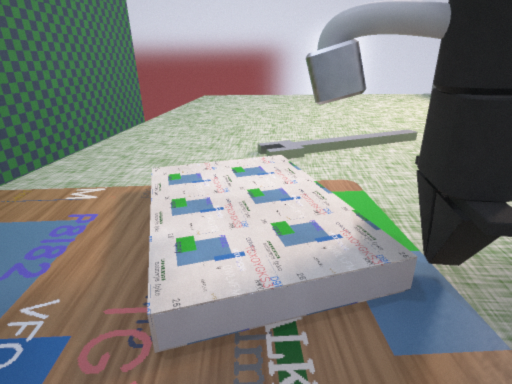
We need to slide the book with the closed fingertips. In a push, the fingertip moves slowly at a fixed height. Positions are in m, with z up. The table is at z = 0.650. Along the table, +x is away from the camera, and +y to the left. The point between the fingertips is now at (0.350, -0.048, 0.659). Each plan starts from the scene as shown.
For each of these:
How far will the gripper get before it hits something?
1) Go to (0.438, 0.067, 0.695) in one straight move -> About 0.024 m
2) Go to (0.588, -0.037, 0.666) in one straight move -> All the way
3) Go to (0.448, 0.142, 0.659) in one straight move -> About 0.016 m
